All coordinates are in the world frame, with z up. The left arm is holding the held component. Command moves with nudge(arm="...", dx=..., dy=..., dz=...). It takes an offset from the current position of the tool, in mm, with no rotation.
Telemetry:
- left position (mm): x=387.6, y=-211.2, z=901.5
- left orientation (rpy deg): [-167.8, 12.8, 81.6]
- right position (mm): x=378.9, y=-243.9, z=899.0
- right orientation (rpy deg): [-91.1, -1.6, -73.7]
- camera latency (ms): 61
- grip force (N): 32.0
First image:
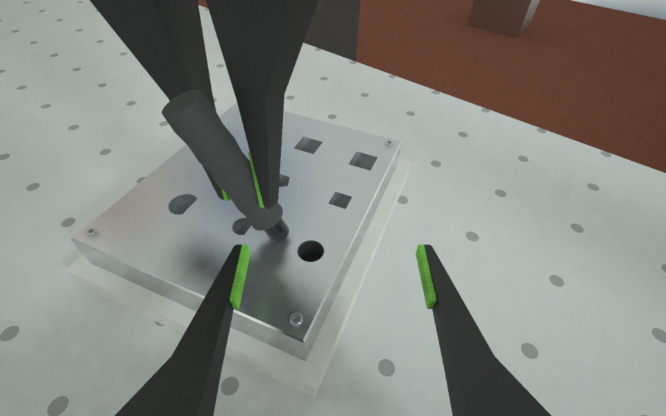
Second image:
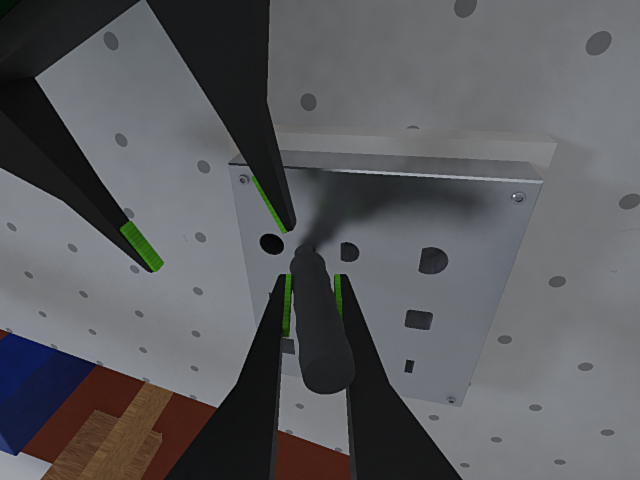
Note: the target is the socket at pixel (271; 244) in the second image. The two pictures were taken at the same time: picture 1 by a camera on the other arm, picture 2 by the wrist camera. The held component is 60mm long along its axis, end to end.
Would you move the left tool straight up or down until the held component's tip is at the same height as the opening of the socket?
nudge(arm="left", dx=0.0, dy=0.0, dz=-1.9)
